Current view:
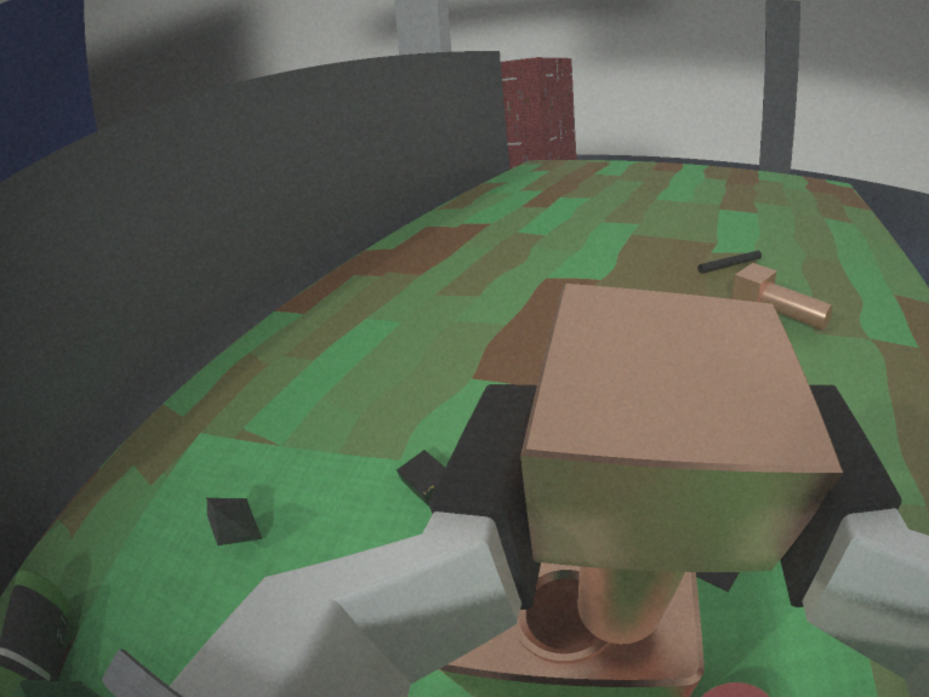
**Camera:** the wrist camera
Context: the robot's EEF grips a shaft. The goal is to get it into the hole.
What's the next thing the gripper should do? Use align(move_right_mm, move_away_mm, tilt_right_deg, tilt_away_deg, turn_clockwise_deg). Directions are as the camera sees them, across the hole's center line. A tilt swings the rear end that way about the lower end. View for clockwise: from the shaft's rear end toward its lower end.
align(-15.2, 5.7, -6, 4, 0)
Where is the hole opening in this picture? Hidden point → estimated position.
(564, 610)
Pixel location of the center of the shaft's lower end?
(620, 604)
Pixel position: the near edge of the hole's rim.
(570, 646)
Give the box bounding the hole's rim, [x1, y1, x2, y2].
[524, 575, 605, 647]
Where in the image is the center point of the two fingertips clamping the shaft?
(662, 443)
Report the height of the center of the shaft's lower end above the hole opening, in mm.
10.9 mm
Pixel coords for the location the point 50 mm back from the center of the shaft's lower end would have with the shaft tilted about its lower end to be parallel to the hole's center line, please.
(616, 491)
